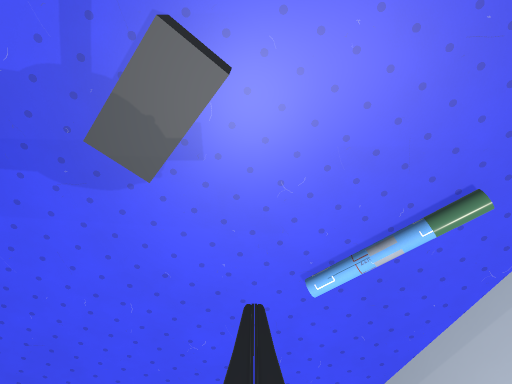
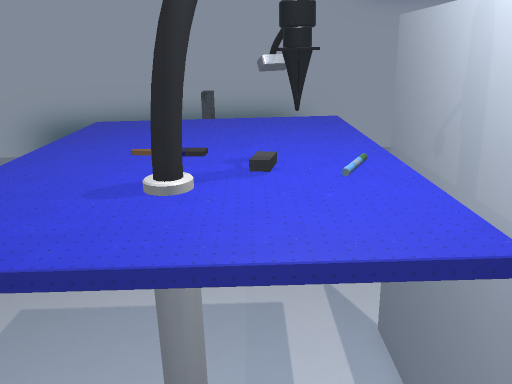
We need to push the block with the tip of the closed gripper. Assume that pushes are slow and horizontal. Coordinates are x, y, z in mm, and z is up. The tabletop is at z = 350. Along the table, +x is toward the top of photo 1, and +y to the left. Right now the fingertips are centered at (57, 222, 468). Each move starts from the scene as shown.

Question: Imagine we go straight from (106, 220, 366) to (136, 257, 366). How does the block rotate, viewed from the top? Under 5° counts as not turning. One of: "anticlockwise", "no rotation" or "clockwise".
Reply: anticlockwise

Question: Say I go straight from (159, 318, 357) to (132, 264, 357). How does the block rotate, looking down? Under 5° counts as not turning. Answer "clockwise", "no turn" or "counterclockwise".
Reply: clockwise

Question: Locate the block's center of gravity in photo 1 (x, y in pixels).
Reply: (158, 104)

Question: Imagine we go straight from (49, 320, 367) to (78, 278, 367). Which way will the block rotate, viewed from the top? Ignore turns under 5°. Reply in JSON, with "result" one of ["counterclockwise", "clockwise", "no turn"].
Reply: {"result": "counterclockwise"}

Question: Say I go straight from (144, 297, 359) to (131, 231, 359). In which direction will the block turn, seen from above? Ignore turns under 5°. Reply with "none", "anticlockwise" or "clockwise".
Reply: clockwise

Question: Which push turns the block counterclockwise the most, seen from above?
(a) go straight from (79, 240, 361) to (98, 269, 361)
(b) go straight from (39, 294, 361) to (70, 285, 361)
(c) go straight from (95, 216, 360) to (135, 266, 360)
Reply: (c)

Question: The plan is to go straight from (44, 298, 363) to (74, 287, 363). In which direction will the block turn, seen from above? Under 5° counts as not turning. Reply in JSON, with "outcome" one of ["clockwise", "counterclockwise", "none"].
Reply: {"outcome": "none"}

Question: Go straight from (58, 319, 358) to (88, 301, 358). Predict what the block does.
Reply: It slides, and turns clockwise by about 5° (seen from above).

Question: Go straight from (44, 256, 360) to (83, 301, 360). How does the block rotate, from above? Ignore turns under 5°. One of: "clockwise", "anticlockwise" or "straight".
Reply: clockwise

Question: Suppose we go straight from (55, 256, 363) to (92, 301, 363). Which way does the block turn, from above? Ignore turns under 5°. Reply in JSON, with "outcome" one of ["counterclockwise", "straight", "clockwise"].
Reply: {"outcome": "clockwise"}

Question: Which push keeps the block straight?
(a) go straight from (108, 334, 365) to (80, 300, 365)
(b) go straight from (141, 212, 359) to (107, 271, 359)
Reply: (b)
